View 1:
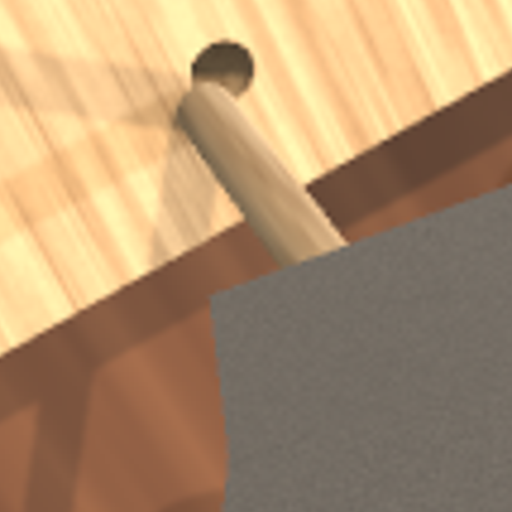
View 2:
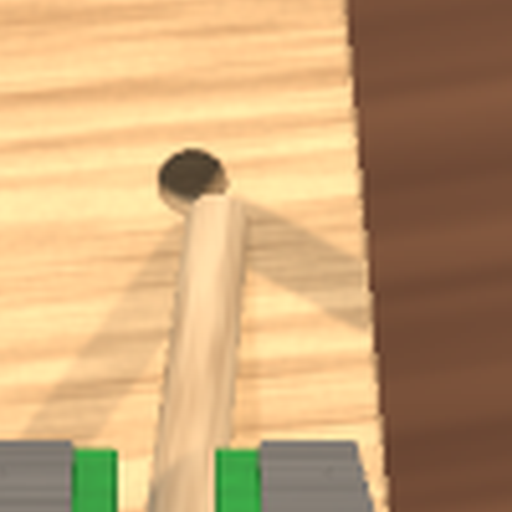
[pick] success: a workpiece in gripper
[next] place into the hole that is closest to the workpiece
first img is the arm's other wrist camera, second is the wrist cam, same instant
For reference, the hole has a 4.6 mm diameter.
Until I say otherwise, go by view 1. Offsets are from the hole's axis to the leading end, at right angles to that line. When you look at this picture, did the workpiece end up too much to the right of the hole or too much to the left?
left

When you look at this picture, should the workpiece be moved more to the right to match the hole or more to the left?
right

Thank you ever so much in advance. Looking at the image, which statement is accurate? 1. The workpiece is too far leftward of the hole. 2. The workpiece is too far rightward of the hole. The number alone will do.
1

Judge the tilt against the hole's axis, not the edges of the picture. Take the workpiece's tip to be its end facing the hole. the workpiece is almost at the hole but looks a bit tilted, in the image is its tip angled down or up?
its tip is angled down.

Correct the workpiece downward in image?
No

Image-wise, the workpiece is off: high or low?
Low
